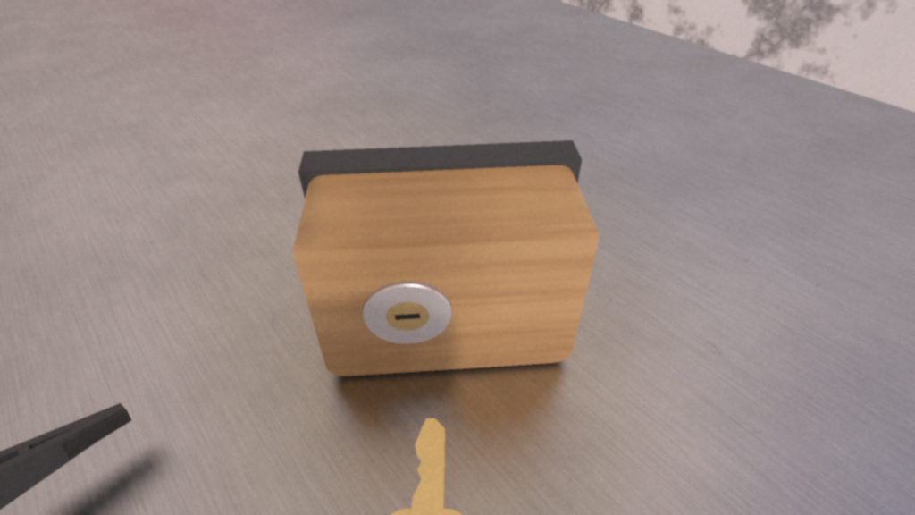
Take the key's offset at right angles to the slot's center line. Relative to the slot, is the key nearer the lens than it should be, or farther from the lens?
Farther
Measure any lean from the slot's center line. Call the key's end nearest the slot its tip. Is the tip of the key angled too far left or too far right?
Too far right
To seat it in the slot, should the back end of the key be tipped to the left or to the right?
right
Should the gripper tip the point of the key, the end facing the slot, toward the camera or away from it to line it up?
Away from it
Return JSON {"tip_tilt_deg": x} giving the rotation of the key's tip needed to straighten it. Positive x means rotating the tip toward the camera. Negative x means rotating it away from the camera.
{"tip_tilt_deg": -3}
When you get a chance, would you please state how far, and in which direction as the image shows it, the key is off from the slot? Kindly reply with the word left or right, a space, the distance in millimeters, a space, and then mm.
right 6 mm
